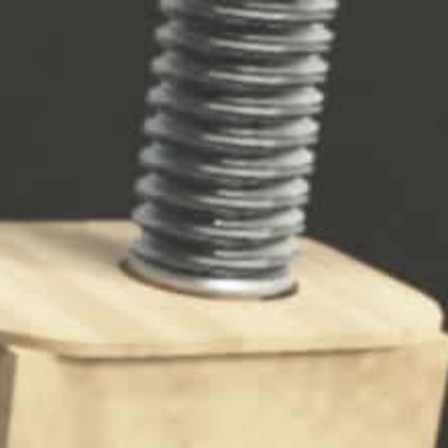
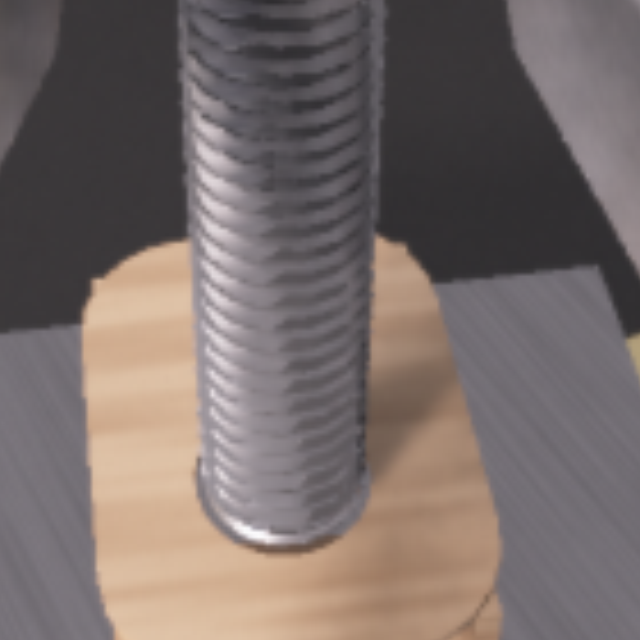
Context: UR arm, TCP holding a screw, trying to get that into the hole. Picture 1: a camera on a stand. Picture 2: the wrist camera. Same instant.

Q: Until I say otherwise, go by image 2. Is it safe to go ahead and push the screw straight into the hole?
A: Yes. It's lined up and straight, so push it straight in.
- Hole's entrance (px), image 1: x=208, y=276
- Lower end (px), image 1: x=209, y=274
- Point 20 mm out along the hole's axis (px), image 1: x=233, y=103
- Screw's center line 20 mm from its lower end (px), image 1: x=234, y=102
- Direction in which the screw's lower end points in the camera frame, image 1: [-0.10, 0.93, 0.37]
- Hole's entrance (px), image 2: x=283, y=474
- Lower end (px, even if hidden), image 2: x=283, y=474
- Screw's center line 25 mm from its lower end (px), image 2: x=282, y=339
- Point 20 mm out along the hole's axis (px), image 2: x=282, y=368
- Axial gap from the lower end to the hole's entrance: 0 mm
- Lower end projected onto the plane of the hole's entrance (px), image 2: x=283, y=475
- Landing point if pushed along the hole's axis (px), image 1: x=209, y=276
